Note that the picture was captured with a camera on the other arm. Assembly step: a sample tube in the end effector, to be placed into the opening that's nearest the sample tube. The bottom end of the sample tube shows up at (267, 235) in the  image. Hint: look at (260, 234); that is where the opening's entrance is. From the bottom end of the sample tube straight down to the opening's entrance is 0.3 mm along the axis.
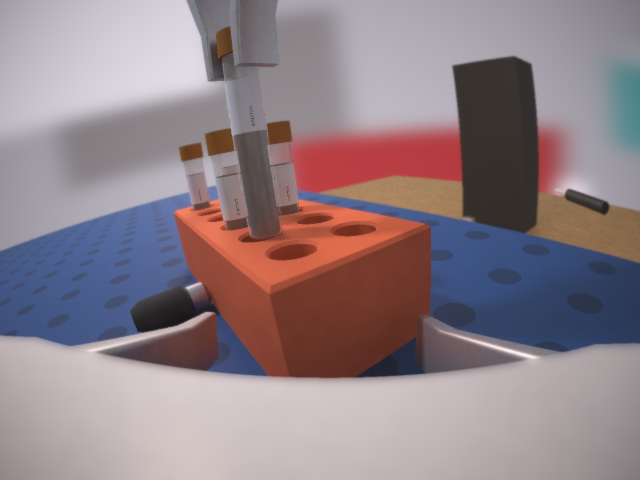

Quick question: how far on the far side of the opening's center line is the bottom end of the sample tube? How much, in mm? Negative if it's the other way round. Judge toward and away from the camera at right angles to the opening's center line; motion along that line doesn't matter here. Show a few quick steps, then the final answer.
Tip at (267, 235), opening at (260, 234)
Gap along the axis ≈ 0.3 mm
Pushed straight in, it lands at (267, 235)
Its miss has a component of 2.5 px towards the camera
Scale that way ≈ 0.64 px/mm
Offset = 2.5 / 0.64 = 3.9 mm
Answer: -3.9

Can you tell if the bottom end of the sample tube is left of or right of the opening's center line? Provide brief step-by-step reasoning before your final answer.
Tip at (267, 235), opening at (260, 234)
Gap along the axis ≈ 0.3 mm
Pushed straight in, it lands at (267, 235)
Its miss has a component of 6.4 px right
Scale that way ≈ 2.31 px/mm
Offset = 6.4 / 2.31 = 2.8 mm
Answer: Right
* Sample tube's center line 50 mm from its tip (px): (247, 117)
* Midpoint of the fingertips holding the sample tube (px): (241, 72)
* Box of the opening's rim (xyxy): [240, 228, 280, 241]
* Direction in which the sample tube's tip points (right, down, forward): [0.13, 0.95, 0.30]
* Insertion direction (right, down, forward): [0.13, 0.94, 0.32]
